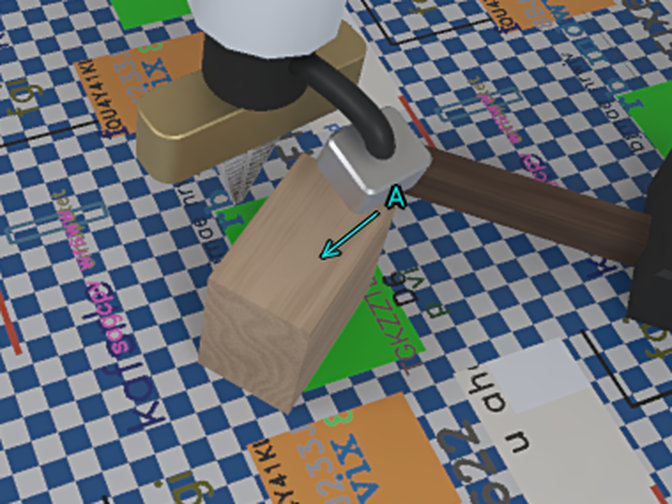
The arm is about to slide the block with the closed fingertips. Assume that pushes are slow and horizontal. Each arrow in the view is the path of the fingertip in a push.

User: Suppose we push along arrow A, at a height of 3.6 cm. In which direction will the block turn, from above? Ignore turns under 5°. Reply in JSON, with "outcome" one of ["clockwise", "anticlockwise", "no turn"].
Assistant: {"outcome": "no turn"}
